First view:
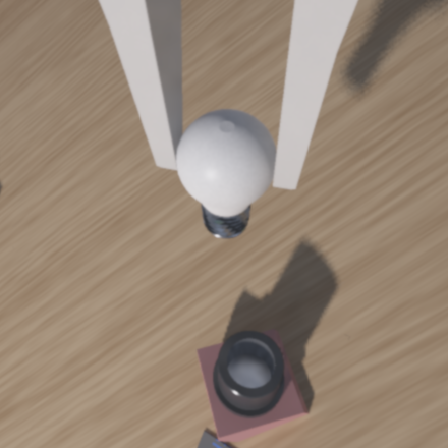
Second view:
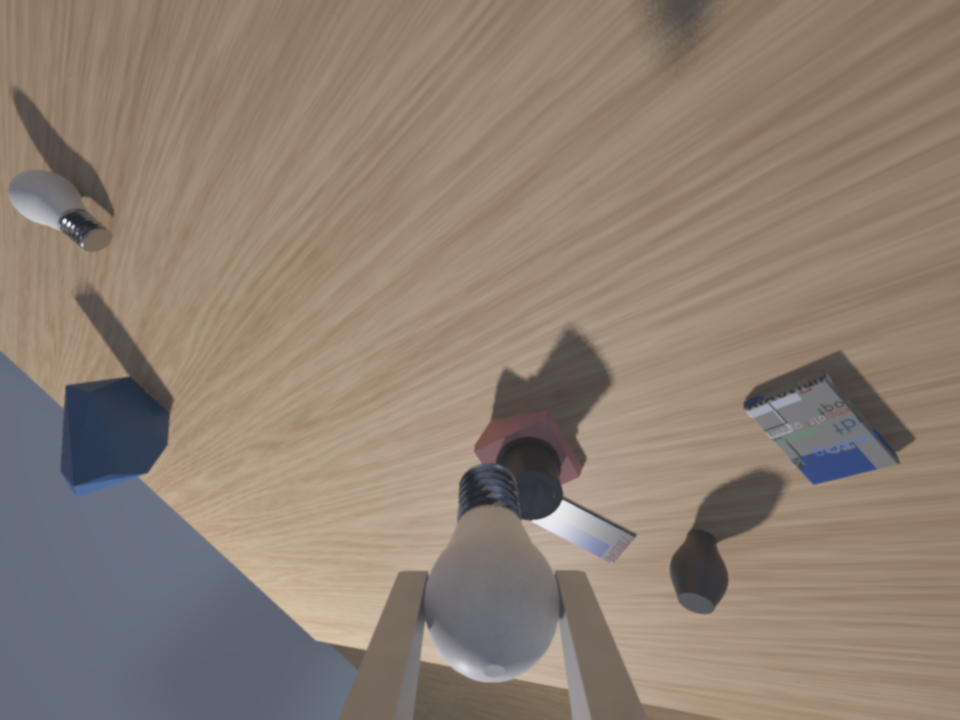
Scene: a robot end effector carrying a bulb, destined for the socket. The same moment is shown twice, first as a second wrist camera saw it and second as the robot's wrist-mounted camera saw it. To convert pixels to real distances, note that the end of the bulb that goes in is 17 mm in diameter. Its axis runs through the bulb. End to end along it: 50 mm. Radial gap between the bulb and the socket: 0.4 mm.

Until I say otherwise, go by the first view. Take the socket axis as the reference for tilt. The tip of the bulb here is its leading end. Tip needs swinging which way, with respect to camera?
Toward the camera.

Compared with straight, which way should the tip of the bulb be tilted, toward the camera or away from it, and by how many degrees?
Toward the camera, 6°

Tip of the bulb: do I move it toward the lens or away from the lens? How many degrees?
Toward the lens, 6°

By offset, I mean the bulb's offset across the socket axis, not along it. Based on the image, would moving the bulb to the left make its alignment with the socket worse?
Yes

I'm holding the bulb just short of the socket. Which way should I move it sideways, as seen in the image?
Right.

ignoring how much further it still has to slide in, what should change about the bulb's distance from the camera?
make it closer
